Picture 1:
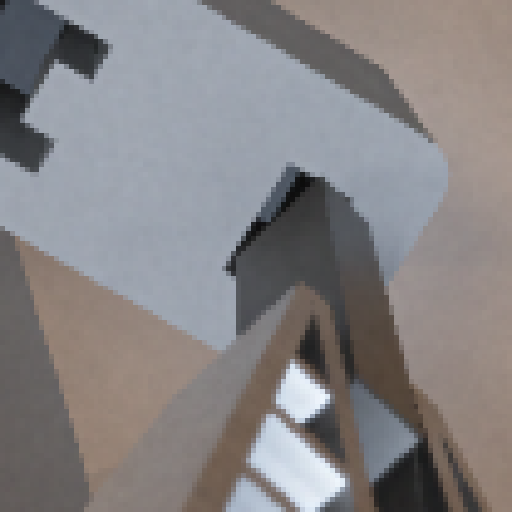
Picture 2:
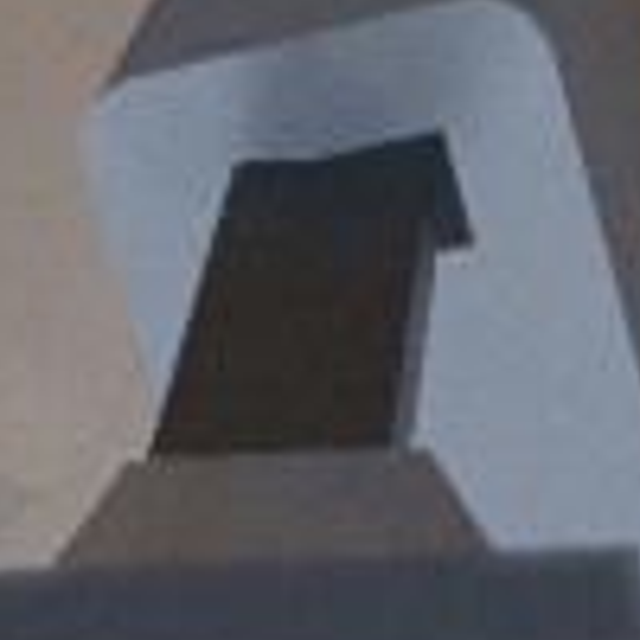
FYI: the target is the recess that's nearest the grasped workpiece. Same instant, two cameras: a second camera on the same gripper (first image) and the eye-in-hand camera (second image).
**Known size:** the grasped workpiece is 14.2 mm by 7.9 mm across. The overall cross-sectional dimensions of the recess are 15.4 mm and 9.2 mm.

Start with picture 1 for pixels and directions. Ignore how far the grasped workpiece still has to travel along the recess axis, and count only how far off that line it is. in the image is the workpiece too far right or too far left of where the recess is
too far right
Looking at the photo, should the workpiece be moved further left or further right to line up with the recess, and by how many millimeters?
Further left, 1.5 mm
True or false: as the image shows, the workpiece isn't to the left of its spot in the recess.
True
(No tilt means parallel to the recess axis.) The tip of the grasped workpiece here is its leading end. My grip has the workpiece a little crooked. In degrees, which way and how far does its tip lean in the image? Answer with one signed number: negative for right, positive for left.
-2.4°
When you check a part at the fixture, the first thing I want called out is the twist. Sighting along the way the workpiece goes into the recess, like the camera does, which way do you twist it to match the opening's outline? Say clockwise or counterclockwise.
counterclockwise
